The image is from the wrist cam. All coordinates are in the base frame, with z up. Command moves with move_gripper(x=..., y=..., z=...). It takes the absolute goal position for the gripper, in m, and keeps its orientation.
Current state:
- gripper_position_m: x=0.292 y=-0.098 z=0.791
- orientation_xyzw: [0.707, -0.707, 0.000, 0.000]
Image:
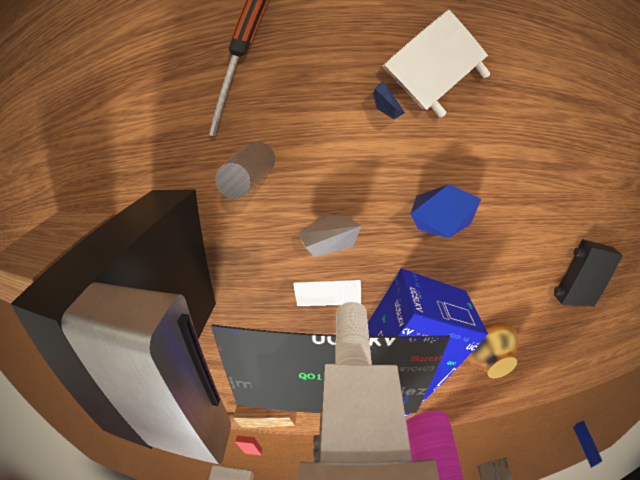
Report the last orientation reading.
[0.707, -0.707, 0.000, 0.000]
